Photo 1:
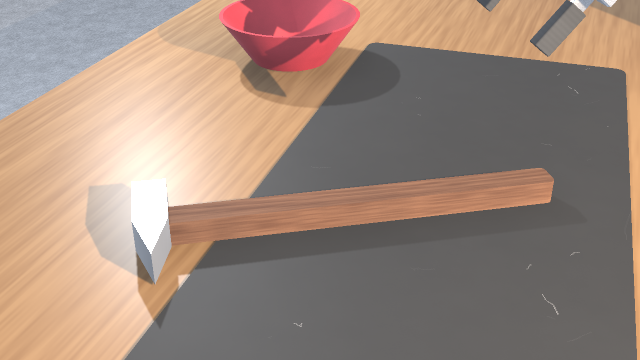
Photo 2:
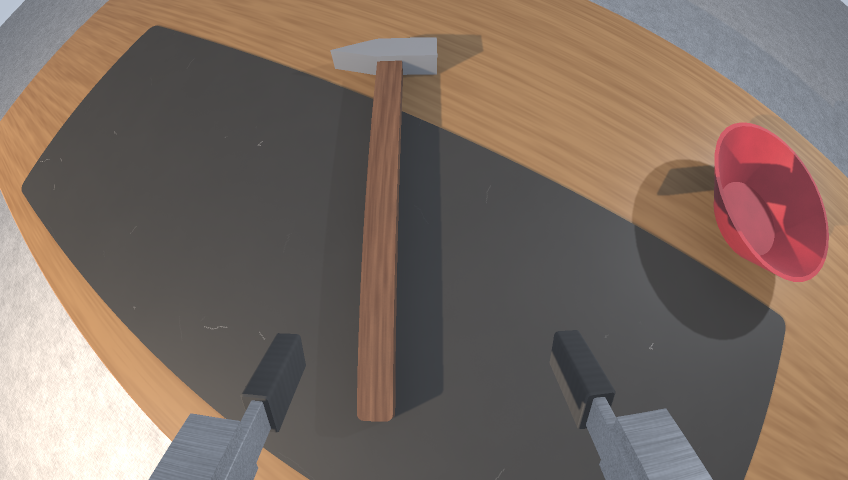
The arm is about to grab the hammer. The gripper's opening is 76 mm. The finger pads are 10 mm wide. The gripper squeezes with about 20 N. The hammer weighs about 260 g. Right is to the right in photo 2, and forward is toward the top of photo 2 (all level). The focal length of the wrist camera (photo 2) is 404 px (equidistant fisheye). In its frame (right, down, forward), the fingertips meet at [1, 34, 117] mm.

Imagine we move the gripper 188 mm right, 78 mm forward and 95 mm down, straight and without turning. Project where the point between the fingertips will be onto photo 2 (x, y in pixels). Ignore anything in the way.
[700, 232]

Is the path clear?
No
